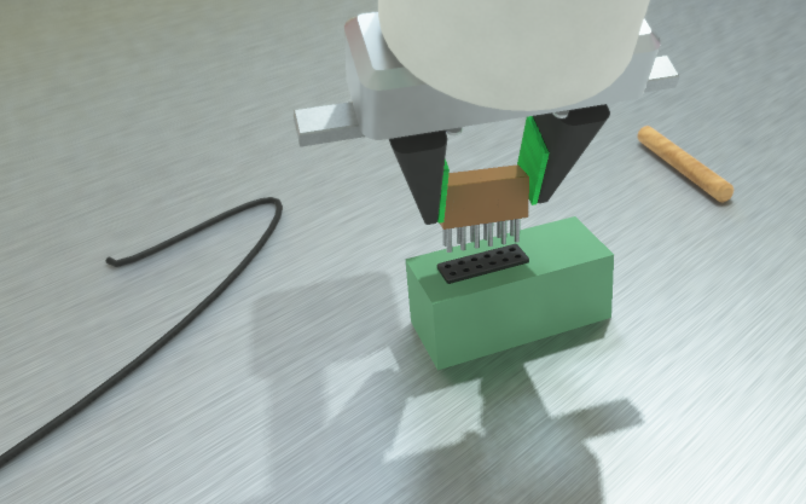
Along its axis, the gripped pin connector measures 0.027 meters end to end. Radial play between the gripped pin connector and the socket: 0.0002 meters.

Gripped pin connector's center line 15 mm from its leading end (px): (481, 205)
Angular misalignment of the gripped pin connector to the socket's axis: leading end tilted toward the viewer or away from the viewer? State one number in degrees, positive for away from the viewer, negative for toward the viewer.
-5
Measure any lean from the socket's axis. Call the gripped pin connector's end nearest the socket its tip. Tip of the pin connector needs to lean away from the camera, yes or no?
Yes
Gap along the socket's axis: 7.1 mm
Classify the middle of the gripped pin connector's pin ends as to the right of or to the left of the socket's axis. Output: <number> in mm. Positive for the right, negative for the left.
-0.4
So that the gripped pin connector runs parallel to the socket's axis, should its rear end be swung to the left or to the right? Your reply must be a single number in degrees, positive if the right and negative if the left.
-2
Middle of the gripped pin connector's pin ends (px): (481, 243)
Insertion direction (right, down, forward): [0.02, 0.89, 0.46]
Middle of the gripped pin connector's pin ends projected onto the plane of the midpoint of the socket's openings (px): (482, 259)
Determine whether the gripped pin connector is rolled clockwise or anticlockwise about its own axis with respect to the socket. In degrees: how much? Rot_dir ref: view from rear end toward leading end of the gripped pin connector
5° clockwise
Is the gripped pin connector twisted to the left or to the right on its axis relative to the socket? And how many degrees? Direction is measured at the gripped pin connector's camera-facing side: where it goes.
5° left
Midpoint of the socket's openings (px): (483, 260)
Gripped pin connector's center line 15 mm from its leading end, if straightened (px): (480, 207)
